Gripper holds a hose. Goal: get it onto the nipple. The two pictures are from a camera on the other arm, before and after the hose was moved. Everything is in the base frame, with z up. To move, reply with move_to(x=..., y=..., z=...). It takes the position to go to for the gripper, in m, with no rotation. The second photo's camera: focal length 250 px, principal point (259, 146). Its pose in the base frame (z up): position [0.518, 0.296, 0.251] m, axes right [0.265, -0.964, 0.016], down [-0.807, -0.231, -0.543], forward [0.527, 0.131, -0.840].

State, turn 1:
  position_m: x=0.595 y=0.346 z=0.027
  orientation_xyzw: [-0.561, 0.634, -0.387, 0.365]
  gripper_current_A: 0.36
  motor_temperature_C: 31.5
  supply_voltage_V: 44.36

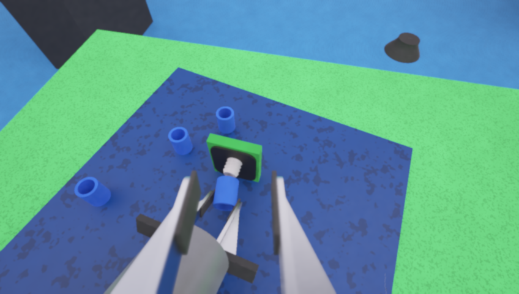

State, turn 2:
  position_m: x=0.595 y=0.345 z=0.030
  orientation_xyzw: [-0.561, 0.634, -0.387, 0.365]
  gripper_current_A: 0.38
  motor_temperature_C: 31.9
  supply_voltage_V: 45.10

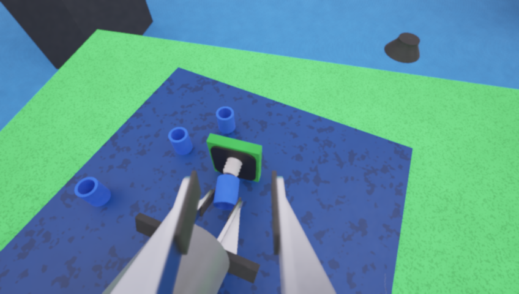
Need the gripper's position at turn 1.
x=0.595 y=0.346 z=0.027
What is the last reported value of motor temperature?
31.9 C
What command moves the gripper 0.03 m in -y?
move_to(x=0.595, y=0.315, z=0.030)
